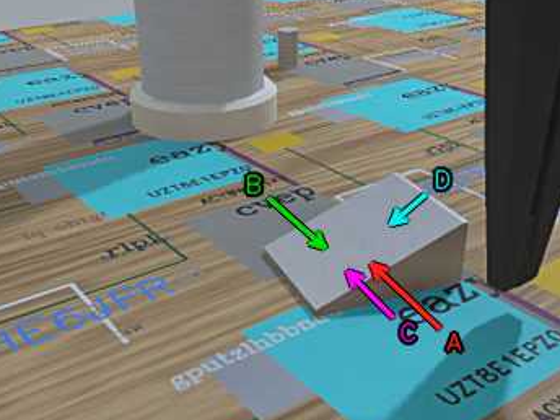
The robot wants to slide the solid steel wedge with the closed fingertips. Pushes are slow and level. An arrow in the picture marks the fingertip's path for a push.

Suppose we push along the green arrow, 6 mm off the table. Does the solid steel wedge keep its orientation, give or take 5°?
No.
